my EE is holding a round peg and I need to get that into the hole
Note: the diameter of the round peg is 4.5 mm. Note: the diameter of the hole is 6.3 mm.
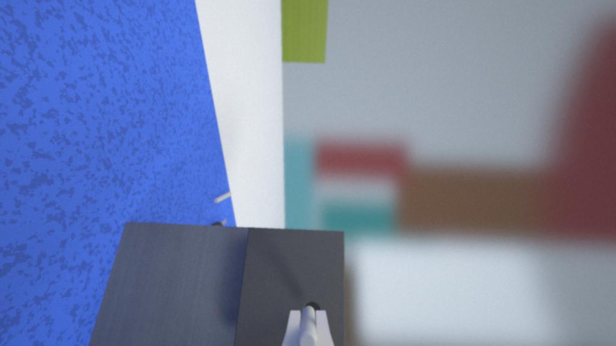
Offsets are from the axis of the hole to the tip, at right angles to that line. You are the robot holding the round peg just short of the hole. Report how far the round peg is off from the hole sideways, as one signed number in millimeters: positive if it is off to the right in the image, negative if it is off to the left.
-1 mm
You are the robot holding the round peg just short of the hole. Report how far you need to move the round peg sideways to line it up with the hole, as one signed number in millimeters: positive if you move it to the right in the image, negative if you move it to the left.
+1 mm
